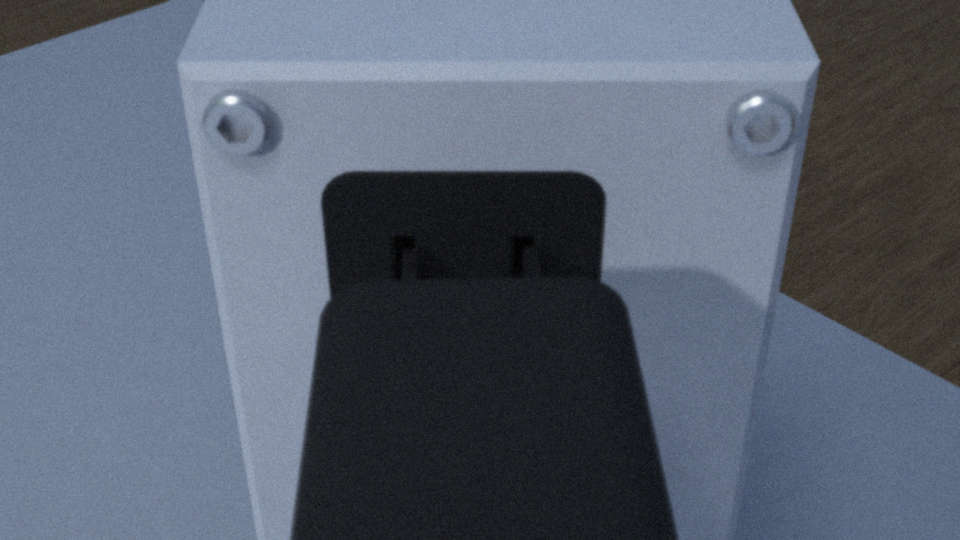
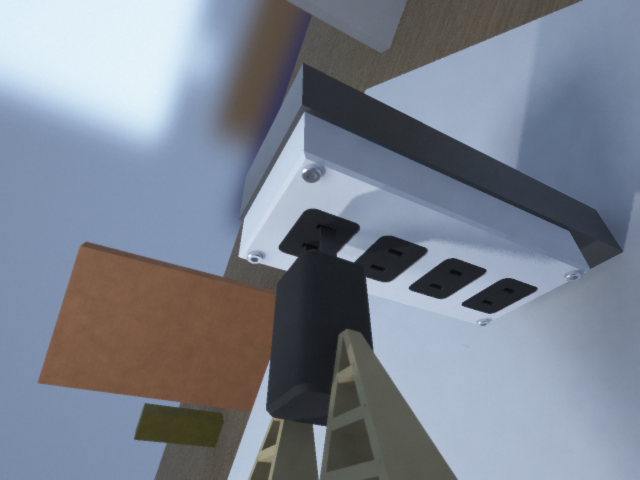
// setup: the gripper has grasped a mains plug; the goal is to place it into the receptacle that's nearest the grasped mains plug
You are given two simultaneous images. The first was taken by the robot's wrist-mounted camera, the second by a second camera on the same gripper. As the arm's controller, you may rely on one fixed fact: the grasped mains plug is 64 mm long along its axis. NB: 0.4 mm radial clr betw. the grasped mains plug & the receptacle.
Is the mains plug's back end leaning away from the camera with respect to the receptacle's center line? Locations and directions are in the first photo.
No
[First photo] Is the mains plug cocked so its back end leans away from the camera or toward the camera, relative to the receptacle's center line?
Toward
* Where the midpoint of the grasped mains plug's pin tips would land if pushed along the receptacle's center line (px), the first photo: [470, 268]
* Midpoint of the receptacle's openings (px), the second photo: [318, 238]
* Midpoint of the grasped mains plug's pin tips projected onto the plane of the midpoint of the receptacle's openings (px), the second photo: [319, 237]
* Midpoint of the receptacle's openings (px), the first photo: [464, 265]
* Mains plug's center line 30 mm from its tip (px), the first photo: [478, 467]
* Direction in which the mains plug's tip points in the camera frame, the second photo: [0.01, -0.75, 0.67]
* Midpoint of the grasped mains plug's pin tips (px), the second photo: [319, 238]
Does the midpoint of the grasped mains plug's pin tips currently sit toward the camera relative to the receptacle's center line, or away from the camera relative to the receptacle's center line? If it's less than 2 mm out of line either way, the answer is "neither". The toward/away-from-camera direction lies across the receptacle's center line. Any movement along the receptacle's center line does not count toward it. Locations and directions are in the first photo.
neither
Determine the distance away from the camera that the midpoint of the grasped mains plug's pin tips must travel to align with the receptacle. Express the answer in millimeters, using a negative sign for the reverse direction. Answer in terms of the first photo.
-0.4
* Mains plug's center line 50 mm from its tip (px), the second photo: [320, 363]
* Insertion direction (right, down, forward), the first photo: [0.00, -0.59, 0.81]
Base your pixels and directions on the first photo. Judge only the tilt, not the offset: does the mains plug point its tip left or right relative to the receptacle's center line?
Left
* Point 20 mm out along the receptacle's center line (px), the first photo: [461, 390]
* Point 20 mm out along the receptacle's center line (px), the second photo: [318, 282]
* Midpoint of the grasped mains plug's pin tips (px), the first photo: [470, 270]
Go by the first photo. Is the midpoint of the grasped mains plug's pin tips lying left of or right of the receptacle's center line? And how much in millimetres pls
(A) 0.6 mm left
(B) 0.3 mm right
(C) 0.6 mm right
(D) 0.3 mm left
C
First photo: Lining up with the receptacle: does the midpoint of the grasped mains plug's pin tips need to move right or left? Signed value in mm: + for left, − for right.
0.6
